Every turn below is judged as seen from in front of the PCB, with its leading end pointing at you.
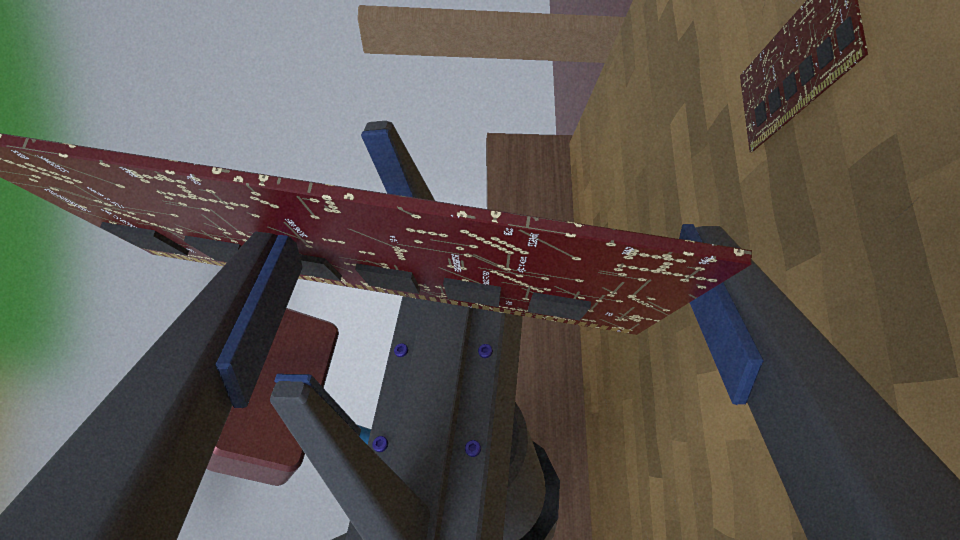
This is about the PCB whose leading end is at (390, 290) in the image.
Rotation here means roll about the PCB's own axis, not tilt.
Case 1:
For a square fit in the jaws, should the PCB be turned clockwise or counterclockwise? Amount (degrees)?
clockwise, 10 deg
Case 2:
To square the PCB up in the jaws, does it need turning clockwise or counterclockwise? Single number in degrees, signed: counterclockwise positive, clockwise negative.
-10
